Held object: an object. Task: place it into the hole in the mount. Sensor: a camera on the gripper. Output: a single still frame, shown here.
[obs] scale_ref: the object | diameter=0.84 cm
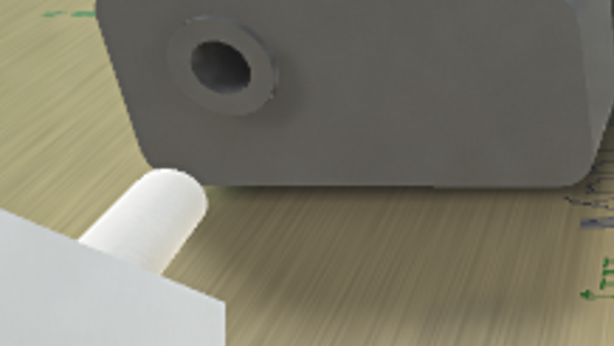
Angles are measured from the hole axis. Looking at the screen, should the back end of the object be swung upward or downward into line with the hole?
downward

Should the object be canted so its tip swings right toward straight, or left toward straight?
Right

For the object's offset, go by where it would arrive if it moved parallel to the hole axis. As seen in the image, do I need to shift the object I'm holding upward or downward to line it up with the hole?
upward

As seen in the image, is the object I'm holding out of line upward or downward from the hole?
downward

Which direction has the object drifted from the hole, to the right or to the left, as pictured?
It has drifted to the right.
